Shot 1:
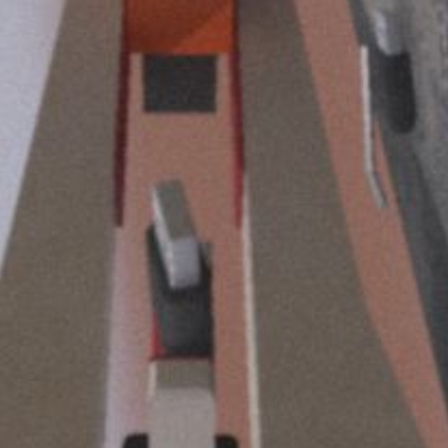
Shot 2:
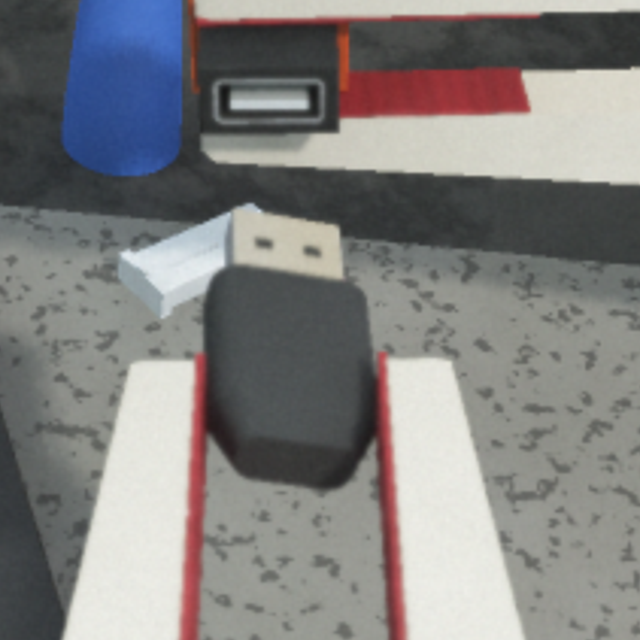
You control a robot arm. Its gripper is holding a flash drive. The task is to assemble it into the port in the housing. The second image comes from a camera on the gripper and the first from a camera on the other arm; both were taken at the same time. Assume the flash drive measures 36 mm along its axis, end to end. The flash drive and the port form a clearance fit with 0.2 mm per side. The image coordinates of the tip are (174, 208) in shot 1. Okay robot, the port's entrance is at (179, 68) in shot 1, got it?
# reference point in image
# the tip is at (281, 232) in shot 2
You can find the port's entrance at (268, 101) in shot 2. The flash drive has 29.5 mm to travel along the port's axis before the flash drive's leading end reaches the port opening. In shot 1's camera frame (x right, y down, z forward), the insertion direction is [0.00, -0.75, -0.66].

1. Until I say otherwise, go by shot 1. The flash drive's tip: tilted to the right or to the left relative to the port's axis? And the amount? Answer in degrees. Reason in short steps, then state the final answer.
Tip at (174, 208)
30 mm back along its center line: (182, 323)
If it were straight, that would be at (174, 318)
The difference has a component of 7.8 px to the right
At about 5.9 px/mm, that's 7.8 / 5.9 = 1.3 mm
Its tail end leans asin(1.3 / 30) = 2° that way, so its tip points to the left
Final answer: 2 degrees left

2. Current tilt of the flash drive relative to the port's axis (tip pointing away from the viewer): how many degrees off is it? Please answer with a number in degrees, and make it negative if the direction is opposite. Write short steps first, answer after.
Tip at (174, 208)
30 mm back along its center line: (182, 323)
If it were straight, that would be at (174, 318)
The difference has a component of 5.2 px toward the viewer
At about 5.17 px/mm, that's 5.2 / 5.17 = 1.0 mm
Its tail end leans asin(1.0 / 30) = 2° that way, so its tip points away from the viewer
Final answer: 2

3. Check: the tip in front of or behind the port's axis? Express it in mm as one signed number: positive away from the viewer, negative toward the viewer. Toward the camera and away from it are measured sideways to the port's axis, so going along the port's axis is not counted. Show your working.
Shot 1: tip at (174, 208), port at (179, 68)
Shot 2: tip at (281, 232), port at (268, 101)
Let g be the gap along the axis, d the offset away from shot 1's camera, and s the offset to the right in shot 1
s ≈ -0.8 mm
In shot 1 it looks 21.5 mm out along the axis: 0.69 g - 0.72 d = 21.5
In shot 2 it looks 1.5 mm across the axis (right is positive): -1.0 d + 0.02 s = 1.5
Solving: g = 29.6 mm, d = -1.5 mm
Final answer: -1.5

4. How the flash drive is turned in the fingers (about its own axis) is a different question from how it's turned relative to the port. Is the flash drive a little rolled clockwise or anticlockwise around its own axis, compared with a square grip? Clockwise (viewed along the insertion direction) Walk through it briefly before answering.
Across its tip, its midline runs from (160, 211) to (188, 205)
Square in the fingers, that would run from (159, 209) to (189, 208)
So it's rolled about 14° clockwise
Final answer: clockwise

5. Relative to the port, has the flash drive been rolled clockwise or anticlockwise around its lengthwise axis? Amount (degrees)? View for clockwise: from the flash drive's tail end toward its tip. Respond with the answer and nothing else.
14 degrees clockwise

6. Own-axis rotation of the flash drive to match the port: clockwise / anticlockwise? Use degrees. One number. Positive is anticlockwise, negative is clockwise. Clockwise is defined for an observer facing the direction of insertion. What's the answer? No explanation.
14
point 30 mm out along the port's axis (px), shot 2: (267, 240)
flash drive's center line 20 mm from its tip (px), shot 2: (288, 350)
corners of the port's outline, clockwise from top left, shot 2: (217, 83), (319, 83), (319, 118), (218, 119)
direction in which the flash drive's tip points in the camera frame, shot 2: [-0.04, -0.67, 0.74]
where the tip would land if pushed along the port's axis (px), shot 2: (281, 95)
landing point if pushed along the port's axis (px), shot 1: (174, 76)
